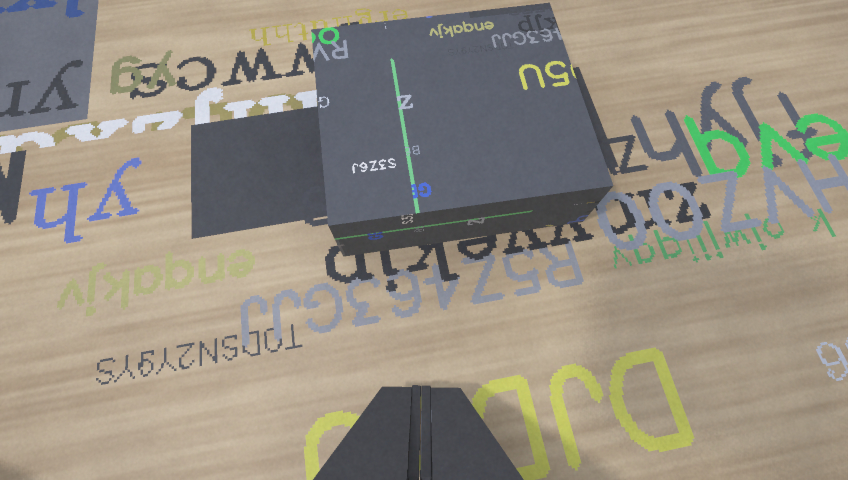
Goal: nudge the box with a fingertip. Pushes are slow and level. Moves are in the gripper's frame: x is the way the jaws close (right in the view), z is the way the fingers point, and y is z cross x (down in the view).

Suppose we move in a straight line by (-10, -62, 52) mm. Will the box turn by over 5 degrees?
Yes
